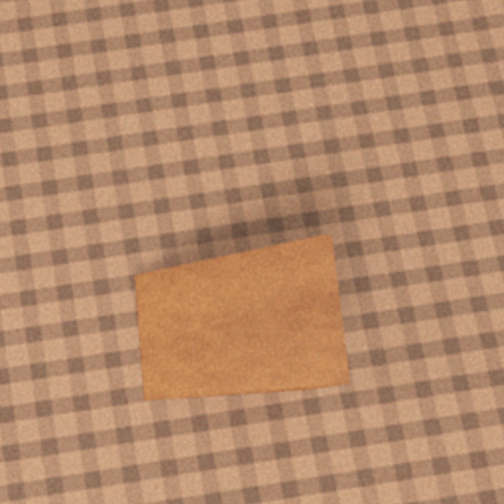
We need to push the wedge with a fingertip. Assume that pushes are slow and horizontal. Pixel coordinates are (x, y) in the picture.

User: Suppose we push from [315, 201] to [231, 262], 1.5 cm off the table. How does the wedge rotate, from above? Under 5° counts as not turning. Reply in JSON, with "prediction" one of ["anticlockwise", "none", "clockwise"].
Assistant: {"prediction": "anticlockwise"}
